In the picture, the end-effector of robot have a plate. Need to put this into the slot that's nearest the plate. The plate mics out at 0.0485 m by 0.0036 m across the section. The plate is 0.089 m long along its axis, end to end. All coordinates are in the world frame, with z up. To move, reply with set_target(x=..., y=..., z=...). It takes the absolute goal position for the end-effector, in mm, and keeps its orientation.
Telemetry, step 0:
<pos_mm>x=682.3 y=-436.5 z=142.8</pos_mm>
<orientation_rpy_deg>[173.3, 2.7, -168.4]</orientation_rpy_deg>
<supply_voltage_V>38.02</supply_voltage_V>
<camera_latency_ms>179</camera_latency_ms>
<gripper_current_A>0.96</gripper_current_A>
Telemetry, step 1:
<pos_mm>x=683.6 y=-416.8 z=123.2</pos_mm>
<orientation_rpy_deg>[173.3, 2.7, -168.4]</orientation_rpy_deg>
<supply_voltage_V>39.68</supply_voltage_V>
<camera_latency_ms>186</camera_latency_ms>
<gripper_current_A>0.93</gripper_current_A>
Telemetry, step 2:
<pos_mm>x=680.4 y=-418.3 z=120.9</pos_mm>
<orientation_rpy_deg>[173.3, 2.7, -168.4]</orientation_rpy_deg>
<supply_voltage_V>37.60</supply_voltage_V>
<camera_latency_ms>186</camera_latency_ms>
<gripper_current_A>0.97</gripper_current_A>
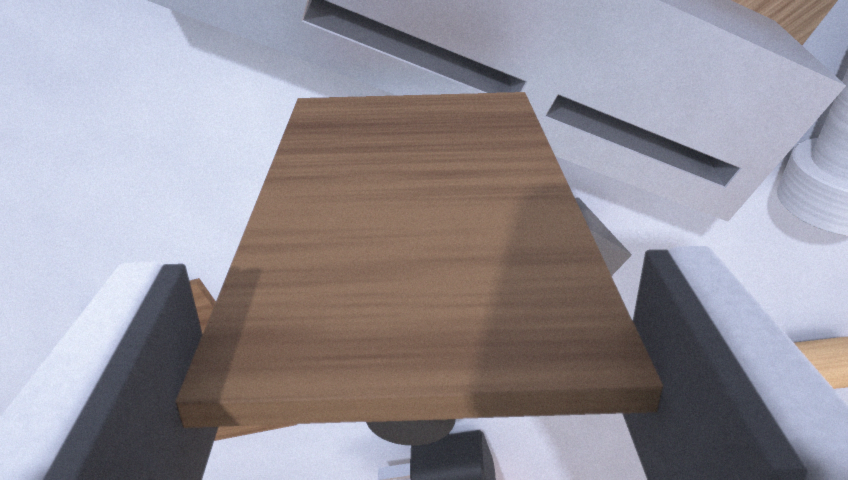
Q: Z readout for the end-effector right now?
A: 120.9 mm
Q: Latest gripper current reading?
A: 0.97 A
